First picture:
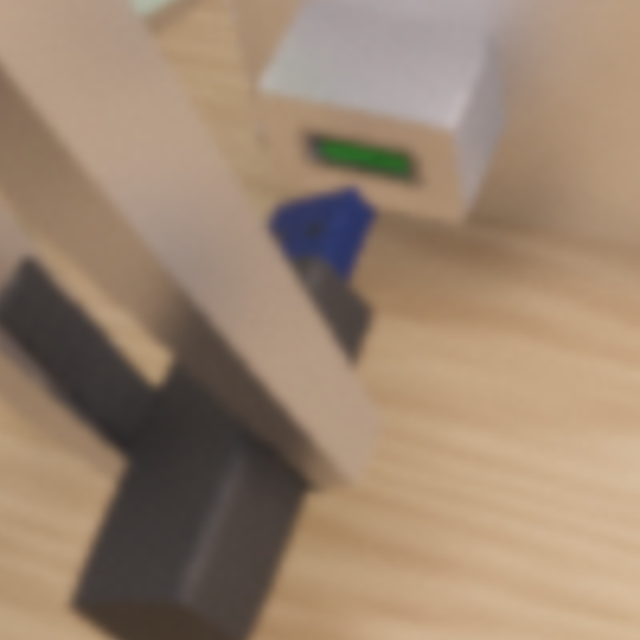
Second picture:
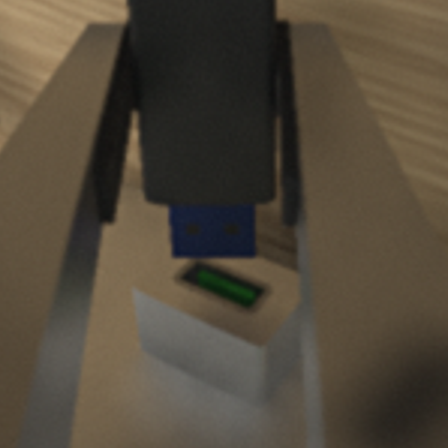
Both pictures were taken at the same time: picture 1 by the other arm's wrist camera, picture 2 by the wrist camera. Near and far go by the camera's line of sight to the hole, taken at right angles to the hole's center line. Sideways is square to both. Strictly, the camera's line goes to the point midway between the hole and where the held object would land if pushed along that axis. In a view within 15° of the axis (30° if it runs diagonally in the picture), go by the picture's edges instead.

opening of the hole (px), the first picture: (360, 157)
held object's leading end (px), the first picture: (326, 205)
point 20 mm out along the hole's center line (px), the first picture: (294, 293)
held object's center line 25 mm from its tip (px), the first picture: (248, 395)
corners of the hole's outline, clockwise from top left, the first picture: (305, 131), (410, 152), (415, 182), (311, 161)
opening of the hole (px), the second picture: (222, 284)
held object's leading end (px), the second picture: (214, 249)
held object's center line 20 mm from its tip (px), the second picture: (209, 134)
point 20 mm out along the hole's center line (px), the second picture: (219, 184)
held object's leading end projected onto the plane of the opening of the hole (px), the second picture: (216, 292)
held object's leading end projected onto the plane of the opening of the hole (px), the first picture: (356, 144)
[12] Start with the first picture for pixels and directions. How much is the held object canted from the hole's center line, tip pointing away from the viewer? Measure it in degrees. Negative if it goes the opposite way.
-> -1.4
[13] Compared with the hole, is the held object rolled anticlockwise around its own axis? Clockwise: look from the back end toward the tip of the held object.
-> yes
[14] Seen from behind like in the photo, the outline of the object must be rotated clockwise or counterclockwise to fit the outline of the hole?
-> clockwise
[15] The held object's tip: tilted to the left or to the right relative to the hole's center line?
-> left
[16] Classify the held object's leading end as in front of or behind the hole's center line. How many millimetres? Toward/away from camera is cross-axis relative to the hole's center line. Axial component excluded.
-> 2 mm in front
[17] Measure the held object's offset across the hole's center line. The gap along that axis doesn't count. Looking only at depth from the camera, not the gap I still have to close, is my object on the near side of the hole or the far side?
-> It's on the near side.
